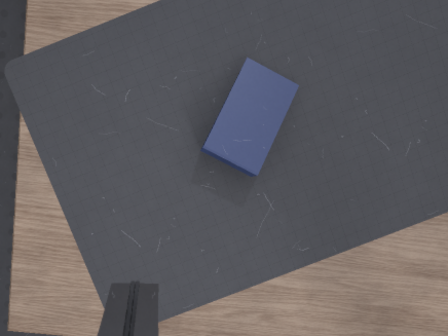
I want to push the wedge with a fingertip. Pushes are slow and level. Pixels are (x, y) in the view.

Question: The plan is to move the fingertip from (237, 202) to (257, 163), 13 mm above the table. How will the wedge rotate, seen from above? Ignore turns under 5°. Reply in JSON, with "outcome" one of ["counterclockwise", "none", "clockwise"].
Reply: {"outcome": "counterclockwise"}
